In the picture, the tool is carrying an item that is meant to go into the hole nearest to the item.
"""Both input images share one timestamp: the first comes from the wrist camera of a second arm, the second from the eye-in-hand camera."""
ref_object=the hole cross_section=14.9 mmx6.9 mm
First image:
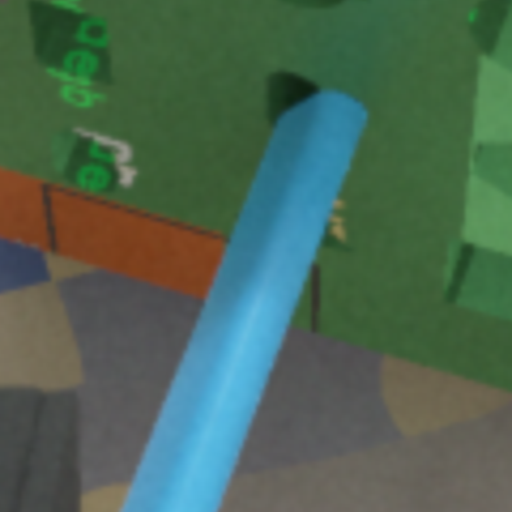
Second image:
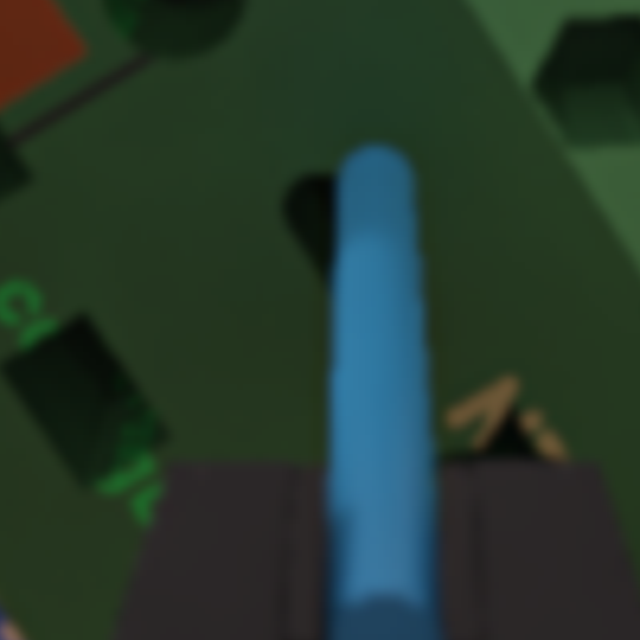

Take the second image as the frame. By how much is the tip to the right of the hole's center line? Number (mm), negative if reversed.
3
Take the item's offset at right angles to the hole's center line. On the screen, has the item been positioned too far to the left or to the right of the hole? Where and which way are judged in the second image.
It has been positioned too far to the right.
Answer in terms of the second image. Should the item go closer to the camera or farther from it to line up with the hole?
Farther
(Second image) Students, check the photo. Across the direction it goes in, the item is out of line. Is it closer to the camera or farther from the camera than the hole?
Closer
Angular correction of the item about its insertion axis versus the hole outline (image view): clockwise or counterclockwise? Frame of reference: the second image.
counterclockwise
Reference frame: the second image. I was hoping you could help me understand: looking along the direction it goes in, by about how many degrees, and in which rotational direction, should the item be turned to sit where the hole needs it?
32.3° counterclockwise
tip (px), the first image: (323, 116)
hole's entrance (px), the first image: (294, 106)
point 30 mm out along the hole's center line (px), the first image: (207, 324)
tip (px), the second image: (376, 223)
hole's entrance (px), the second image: (342, 243)
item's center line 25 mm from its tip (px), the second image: (377, 308)
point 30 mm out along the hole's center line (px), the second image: (340, 351)
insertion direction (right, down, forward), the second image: [-0.01, -0.20, 0.98]
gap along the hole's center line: 0 mm
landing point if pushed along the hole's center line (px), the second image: (376, 222)
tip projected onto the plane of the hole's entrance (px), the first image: (323, 115)
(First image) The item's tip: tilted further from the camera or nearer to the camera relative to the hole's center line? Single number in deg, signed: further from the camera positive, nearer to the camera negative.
0.0
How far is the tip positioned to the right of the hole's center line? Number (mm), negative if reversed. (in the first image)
4
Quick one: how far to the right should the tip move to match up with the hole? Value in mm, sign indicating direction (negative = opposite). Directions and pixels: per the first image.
-4
